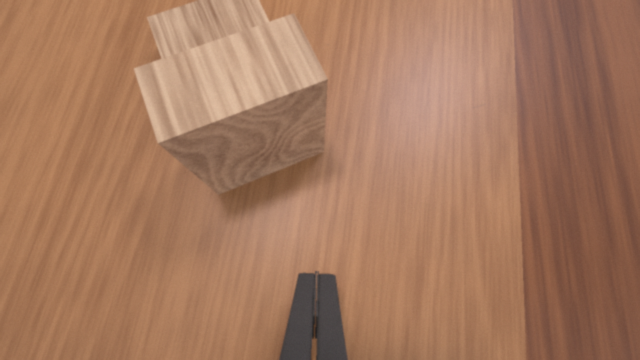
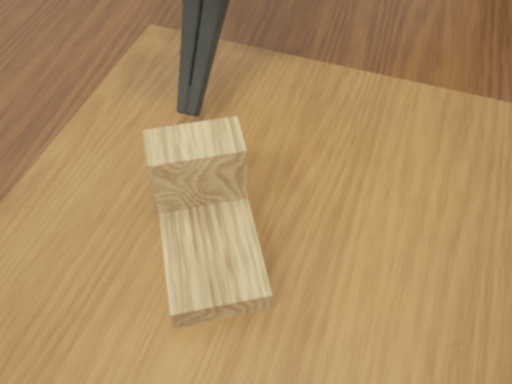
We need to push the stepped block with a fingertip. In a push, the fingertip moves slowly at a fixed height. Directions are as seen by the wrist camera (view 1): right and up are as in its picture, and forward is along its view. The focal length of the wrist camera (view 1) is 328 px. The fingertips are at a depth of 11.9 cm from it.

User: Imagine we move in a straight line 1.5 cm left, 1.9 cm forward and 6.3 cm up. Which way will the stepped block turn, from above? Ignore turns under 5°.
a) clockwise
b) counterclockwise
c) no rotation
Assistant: b

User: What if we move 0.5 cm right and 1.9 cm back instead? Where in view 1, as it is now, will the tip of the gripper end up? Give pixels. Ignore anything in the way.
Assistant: (331, 302)

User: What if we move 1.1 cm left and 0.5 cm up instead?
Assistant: (285, 269)
